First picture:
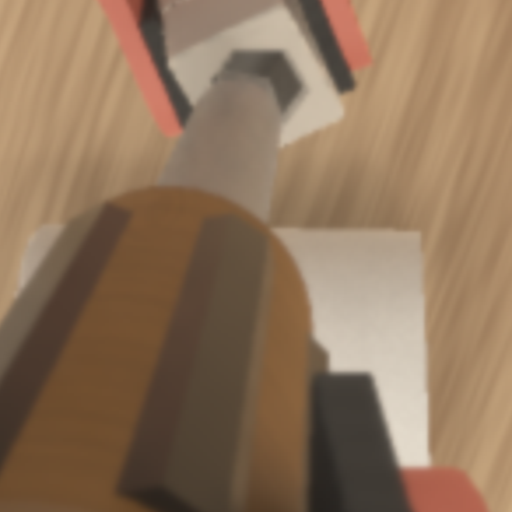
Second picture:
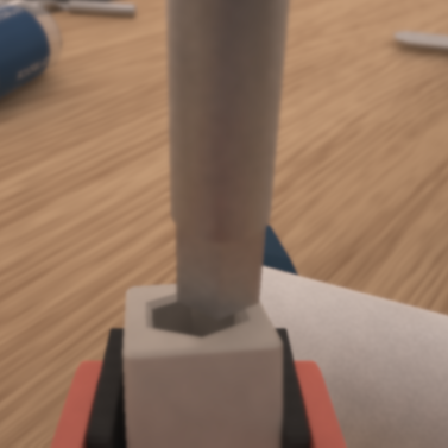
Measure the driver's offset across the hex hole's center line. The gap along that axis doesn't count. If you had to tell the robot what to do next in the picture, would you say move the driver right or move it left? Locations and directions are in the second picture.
I'd say move it left.
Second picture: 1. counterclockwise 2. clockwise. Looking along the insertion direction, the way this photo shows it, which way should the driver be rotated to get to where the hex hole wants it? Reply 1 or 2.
1
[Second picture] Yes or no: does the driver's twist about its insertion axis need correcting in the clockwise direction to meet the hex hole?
No
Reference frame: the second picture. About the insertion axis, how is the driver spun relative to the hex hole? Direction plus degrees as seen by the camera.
CW 7.7°
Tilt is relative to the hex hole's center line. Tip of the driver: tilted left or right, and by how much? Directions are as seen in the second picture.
Left by 1.8°
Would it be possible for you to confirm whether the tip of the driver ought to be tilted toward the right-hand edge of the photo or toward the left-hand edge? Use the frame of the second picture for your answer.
It ought to be tilted toward the right-hand edge.
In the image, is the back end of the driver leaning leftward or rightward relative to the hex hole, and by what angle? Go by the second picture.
Rightward, 1.8°
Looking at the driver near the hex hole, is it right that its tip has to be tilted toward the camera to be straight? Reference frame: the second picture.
Yes
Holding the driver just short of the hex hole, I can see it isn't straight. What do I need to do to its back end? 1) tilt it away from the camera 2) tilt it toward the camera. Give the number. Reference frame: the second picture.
1
